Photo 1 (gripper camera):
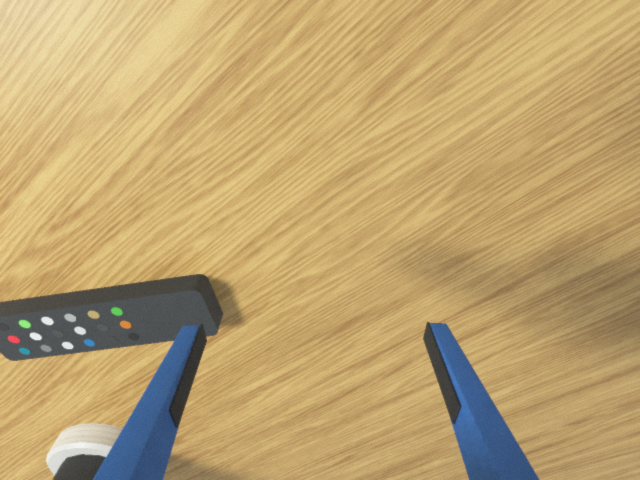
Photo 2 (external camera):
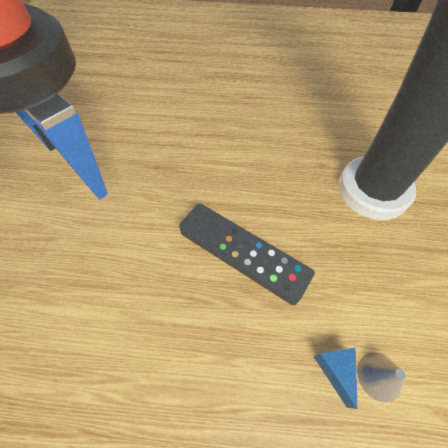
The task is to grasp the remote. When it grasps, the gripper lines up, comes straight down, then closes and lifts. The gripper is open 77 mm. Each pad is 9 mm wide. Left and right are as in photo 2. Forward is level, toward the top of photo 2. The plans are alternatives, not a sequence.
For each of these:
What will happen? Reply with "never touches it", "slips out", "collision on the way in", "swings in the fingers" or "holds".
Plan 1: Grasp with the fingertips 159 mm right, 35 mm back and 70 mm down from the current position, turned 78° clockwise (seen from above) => never touches it
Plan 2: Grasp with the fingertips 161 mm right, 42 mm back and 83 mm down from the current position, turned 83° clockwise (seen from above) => holds
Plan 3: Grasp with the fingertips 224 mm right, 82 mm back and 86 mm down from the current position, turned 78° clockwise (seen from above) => holds
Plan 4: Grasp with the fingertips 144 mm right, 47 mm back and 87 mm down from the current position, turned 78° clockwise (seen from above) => holds
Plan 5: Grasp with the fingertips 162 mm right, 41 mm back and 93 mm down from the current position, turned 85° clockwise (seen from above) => holds
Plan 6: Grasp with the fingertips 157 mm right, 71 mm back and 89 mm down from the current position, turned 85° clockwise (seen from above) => collision on the way in
